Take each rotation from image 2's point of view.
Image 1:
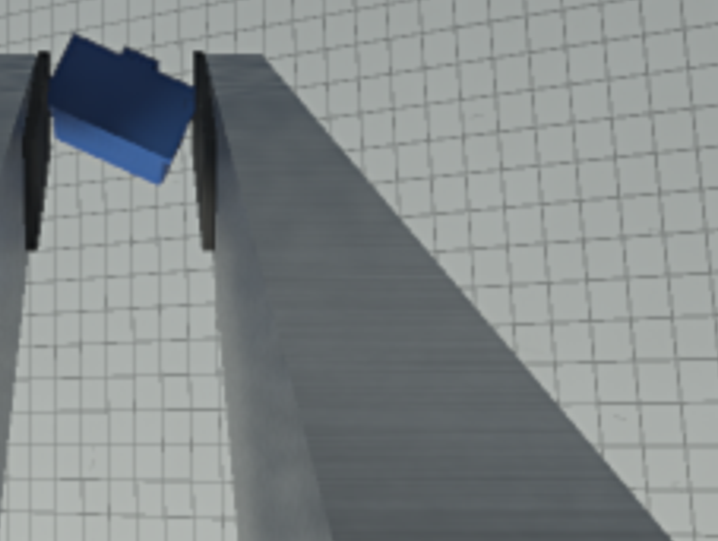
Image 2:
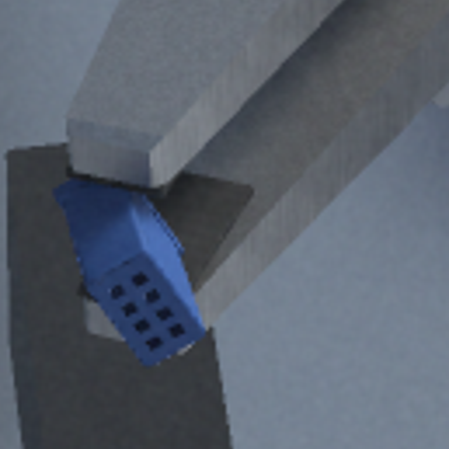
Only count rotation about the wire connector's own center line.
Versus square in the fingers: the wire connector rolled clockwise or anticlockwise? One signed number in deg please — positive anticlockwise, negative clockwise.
24.9
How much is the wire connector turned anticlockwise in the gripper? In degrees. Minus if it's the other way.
24.9
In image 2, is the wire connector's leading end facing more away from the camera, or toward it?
Toward
